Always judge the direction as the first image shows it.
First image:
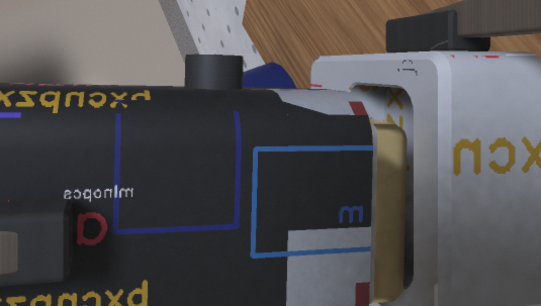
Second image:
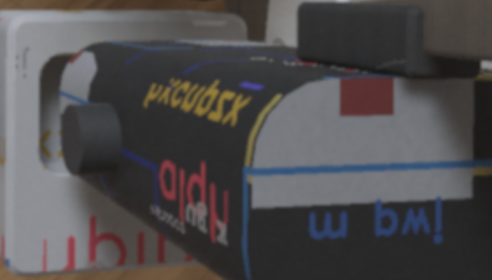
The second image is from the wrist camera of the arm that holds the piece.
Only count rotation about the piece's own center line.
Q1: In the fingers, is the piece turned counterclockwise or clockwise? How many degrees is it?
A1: 0°
